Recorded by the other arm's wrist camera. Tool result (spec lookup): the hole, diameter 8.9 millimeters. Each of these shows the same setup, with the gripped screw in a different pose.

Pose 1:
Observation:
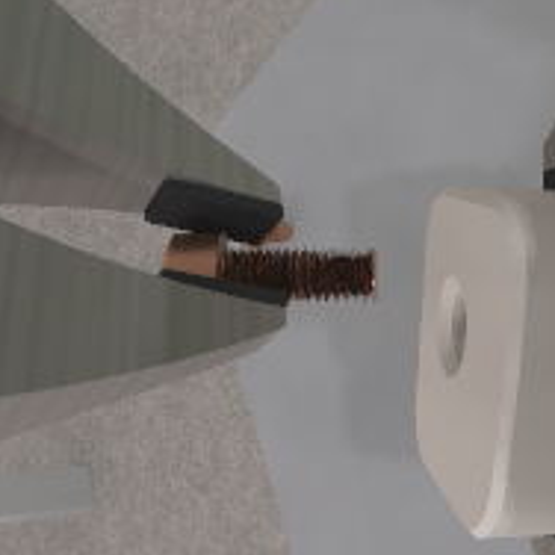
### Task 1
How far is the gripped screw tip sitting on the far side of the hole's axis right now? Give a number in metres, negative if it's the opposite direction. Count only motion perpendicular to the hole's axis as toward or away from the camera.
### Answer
+0.0210
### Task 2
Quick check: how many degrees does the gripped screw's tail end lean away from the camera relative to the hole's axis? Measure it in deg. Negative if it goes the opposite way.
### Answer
+11.8

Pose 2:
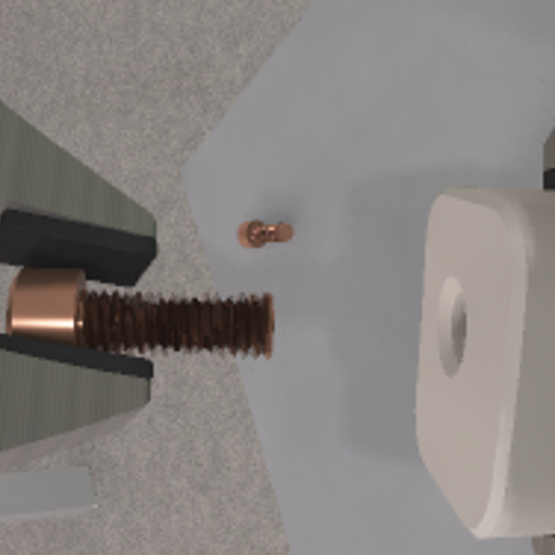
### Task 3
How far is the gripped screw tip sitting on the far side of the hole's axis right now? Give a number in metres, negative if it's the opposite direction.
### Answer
0.0000
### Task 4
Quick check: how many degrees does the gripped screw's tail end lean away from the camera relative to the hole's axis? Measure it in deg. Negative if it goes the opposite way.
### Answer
0.0

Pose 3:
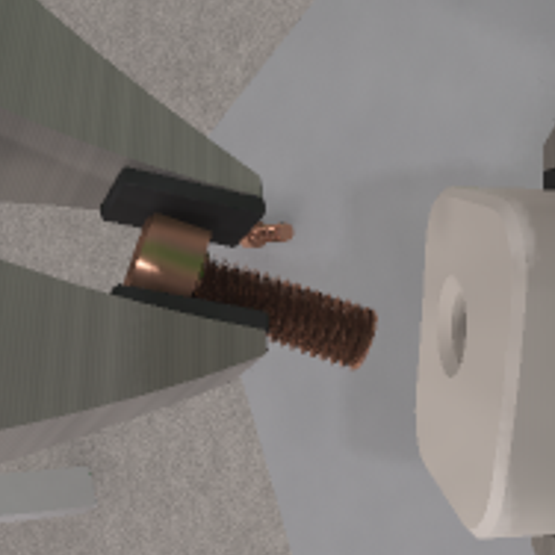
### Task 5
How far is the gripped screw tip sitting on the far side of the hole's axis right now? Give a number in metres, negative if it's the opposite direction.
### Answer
+0.0041
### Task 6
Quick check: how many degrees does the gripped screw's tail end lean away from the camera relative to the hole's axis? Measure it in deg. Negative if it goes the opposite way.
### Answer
-2.6

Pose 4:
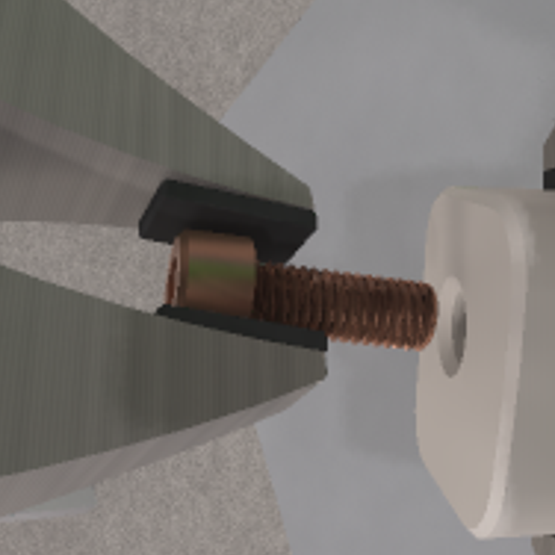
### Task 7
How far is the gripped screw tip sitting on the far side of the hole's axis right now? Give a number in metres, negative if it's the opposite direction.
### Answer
-0.0019
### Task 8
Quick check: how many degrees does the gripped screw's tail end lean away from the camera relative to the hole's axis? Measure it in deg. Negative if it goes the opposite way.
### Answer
-8.9

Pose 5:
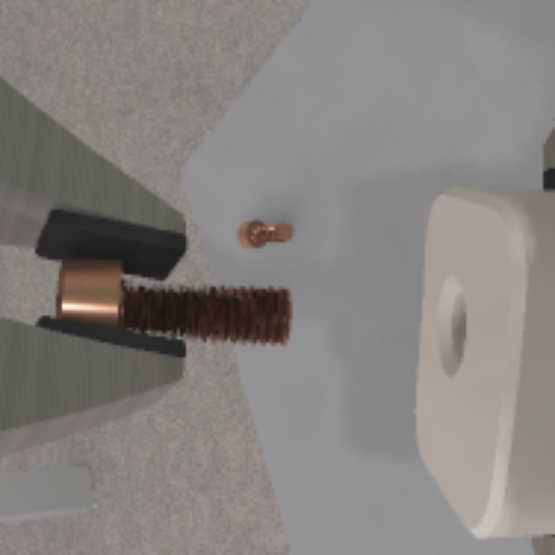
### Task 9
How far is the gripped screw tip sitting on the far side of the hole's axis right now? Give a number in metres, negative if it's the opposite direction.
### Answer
+0.0136
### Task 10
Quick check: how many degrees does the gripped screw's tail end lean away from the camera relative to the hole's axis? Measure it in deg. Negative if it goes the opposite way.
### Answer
-3.7

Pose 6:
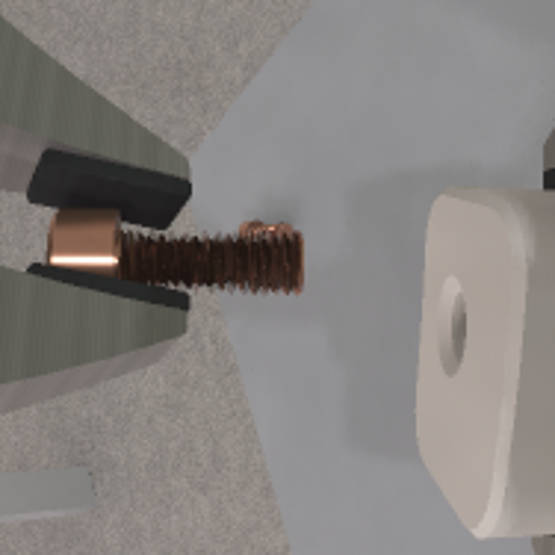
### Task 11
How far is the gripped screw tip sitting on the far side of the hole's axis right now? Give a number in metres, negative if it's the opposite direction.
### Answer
+0.0036
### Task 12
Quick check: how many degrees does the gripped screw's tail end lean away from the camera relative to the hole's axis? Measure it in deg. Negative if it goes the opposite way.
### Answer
-0.1

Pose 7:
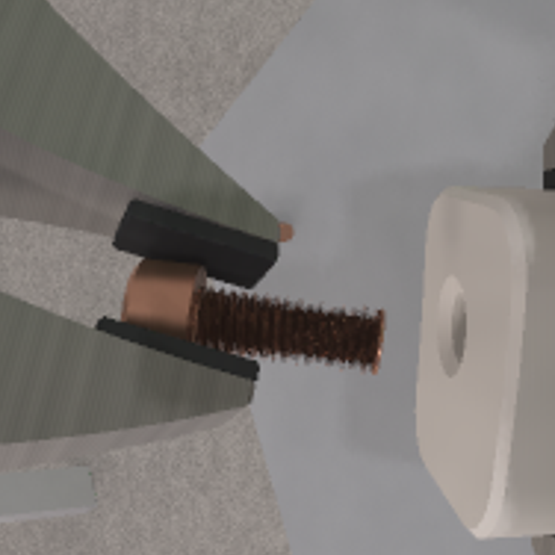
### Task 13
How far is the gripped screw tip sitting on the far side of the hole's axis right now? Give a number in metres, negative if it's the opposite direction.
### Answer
-0.0007
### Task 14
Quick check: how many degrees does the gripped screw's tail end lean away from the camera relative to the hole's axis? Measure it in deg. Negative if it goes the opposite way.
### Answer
+9.1

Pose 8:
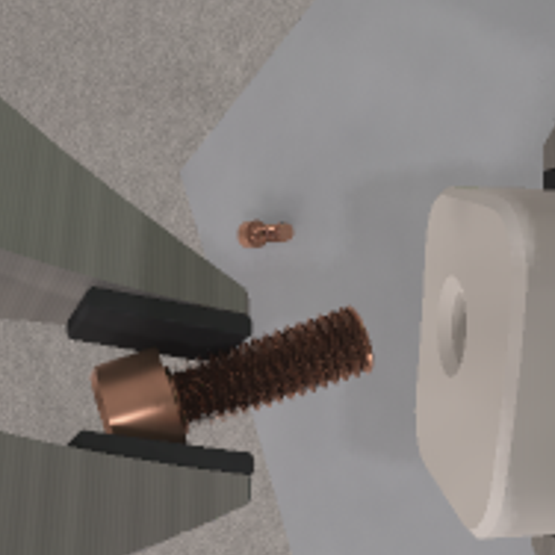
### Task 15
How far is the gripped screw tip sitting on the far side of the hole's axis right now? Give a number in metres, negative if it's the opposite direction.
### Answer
-0.0041
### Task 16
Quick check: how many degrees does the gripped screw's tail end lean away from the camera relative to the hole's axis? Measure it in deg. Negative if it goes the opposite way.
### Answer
-3.6
